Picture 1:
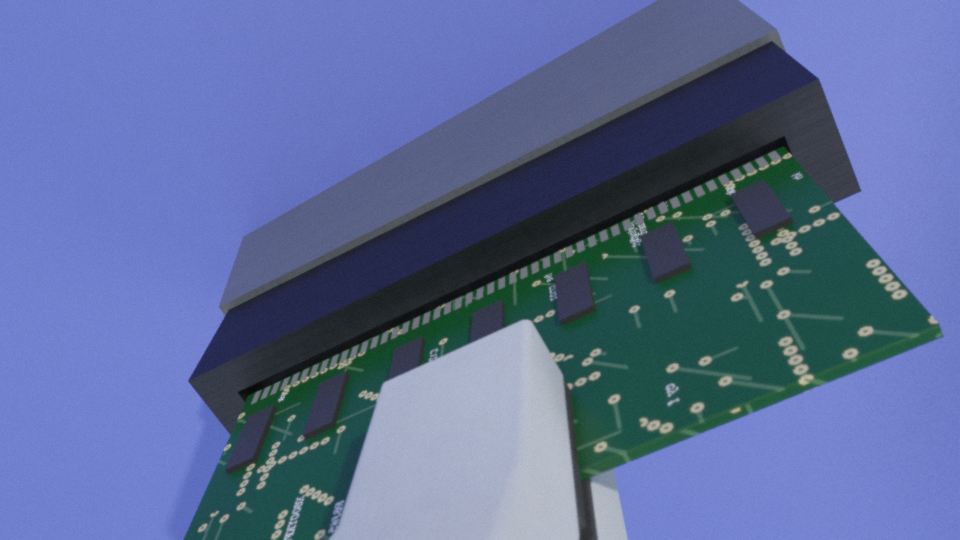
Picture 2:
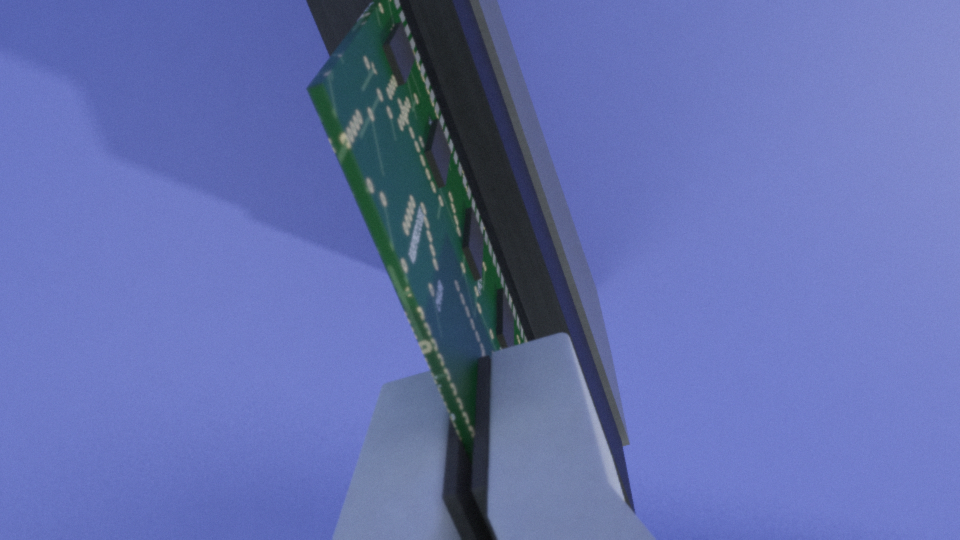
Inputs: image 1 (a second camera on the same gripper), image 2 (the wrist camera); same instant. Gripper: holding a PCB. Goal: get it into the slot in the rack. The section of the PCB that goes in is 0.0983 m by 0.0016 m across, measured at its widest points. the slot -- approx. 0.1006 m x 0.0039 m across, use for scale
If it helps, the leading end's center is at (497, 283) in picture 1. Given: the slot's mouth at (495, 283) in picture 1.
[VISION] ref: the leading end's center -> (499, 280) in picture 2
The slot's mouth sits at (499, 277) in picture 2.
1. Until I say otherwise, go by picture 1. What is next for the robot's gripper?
It's lined up and straight, so slide it straight in.
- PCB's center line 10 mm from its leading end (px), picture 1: (497, 313)
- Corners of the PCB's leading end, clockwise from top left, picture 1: (260, 389), (767, 153), (770, 162), (265, 396)
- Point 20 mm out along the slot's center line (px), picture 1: (493, 346)
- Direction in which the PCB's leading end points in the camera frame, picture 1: [0.02, -0.44, 0.90]
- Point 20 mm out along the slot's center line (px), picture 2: (498, 339)
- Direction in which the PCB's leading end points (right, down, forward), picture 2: [0.02, -0.44, 0.90]
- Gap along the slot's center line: 0.2 mm
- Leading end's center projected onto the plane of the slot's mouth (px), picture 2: (499, 279)
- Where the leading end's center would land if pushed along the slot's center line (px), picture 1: (497, 283)
